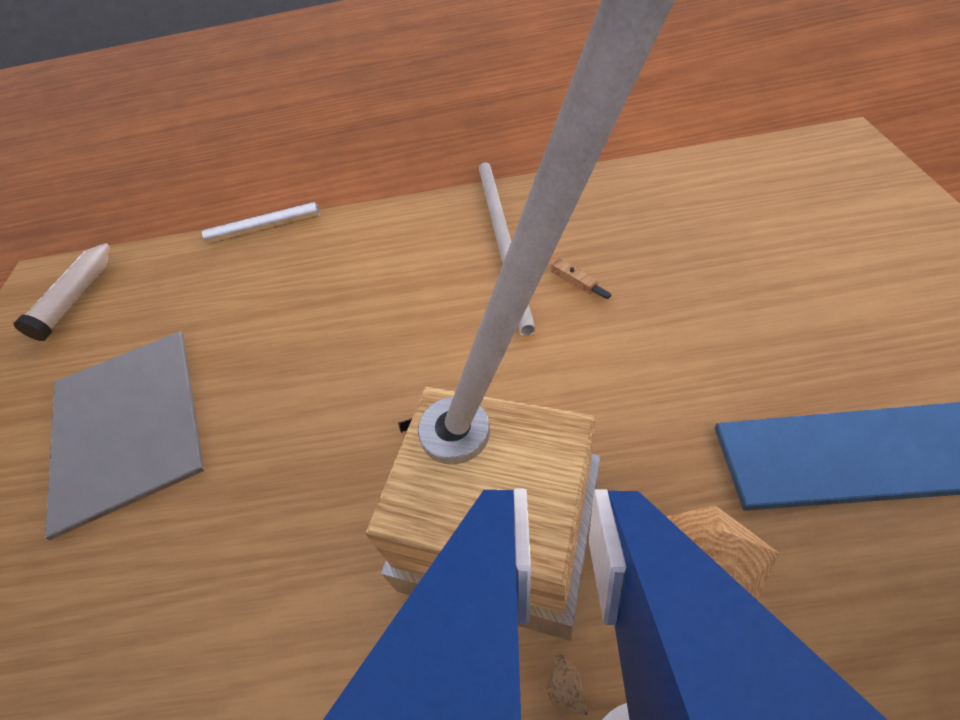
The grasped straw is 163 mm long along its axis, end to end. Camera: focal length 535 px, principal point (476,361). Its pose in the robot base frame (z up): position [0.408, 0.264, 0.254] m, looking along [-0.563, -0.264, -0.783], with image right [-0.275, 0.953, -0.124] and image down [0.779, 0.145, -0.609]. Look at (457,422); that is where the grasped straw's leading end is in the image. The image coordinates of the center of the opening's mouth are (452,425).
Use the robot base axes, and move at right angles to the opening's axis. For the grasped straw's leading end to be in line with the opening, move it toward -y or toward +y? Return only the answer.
-y
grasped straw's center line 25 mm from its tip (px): (471,389)
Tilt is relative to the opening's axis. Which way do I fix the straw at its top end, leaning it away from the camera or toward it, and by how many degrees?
Away from the camera, 12.3°
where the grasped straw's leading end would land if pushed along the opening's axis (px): (459,428)
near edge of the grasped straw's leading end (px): (460,434)
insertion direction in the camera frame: [0.12, 0.61, 0.78]
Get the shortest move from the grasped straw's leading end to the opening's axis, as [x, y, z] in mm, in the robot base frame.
[-0.8, -2.6, 0.0]
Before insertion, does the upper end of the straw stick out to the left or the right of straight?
right
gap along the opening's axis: 4.2 mm
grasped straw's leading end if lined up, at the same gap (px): (450,419)
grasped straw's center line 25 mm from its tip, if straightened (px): (445,380)
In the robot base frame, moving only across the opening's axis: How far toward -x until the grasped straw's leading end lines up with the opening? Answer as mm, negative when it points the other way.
0.8
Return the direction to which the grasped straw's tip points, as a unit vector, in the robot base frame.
[-0.03, -0.34, -0.94]
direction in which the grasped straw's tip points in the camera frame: [-0.20, 0.50, 0.84]
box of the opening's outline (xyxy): [434, 409, 470, 441]
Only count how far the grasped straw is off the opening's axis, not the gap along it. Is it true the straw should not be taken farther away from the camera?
No
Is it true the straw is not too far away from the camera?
Yes
